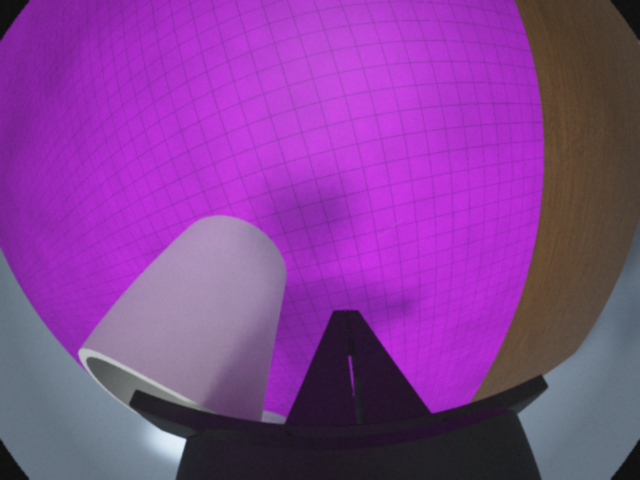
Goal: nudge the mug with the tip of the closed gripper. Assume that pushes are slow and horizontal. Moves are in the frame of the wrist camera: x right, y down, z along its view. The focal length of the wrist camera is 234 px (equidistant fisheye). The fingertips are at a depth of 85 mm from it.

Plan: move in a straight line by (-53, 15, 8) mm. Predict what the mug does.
It slides along with almost no turn.
